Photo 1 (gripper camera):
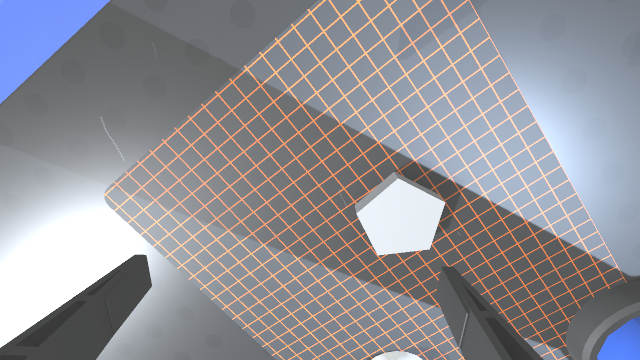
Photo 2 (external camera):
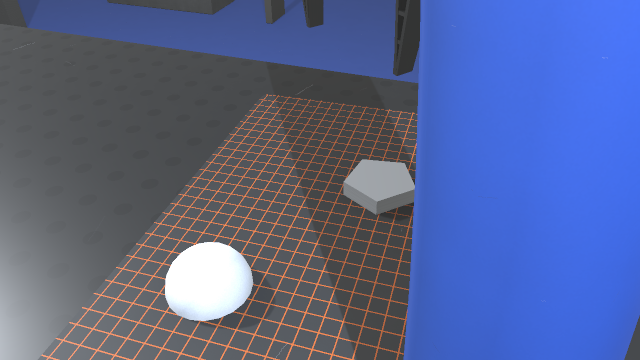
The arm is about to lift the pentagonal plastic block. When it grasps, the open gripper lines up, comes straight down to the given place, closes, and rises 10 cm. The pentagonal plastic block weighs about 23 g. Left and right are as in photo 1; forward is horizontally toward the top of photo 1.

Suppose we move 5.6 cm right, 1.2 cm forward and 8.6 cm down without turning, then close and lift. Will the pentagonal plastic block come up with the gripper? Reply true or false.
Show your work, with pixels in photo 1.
Open fingertips: [308, 170] and [487, 176]
Their height above the table: 0.9 cm
Way in: clear.
The fingers overlap it by 0.3 cm from their tips.
They only catch its edge, so the first finger pushes it aside.
Answer: false
